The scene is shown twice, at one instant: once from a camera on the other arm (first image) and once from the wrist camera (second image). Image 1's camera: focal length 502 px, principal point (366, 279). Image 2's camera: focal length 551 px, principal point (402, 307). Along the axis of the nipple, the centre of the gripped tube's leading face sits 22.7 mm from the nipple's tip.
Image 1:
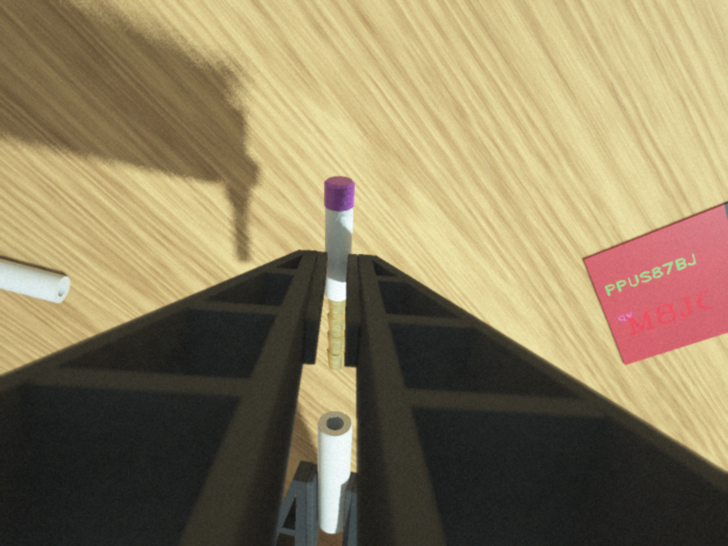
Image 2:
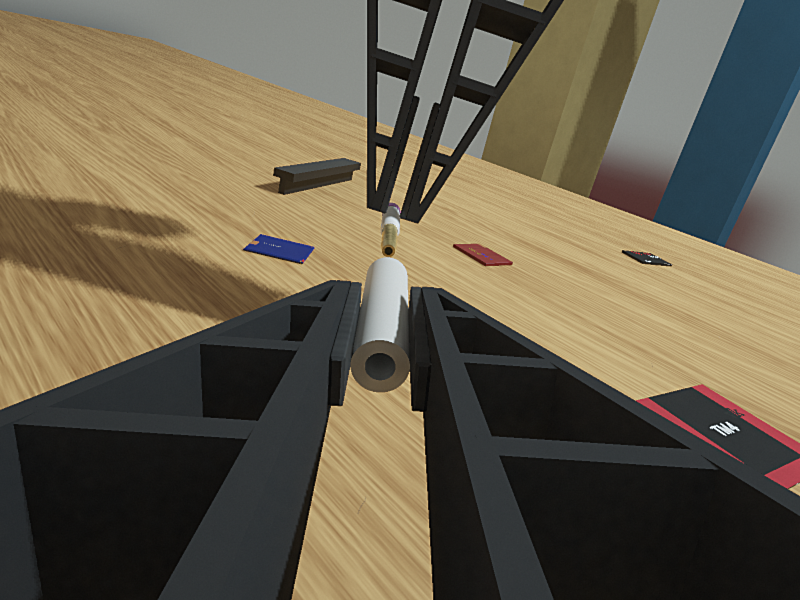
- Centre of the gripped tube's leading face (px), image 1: (335, 423)
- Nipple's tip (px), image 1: (335, 365)
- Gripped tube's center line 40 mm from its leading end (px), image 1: (333, 505)
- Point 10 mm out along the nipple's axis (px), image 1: (335, 392)
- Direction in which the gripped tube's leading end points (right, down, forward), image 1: [0.05, -0.85, -0.52]
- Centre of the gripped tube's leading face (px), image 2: (387, 276)
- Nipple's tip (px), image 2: (388, 250)
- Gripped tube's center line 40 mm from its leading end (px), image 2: (381, 346)
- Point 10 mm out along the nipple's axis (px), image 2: (387, 261)
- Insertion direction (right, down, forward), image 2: [0.00, -0.38, 0.93]
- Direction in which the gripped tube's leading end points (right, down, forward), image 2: [0.00, -0.38, 0.93]
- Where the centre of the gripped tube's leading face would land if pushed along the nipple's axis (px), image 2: (388, 251)
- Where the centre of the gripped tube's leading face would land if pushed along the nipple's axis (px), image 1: (336, 365)
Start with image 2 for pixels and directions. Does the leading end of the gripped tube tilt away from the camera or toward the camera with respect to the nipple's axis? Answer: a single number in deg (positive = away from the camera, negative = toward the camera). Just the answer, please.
0
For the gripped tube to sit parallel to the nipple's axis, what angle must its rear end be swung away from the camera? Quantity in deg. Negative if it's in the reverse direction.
0
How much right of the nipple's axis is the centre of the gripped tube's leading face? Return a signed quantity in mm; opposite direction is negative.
0.1
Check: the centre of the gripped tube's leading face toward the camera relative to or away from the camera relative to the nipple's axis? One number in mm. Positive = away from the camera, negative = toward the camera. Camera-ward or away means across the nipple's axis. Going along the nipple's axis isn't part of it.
0.1
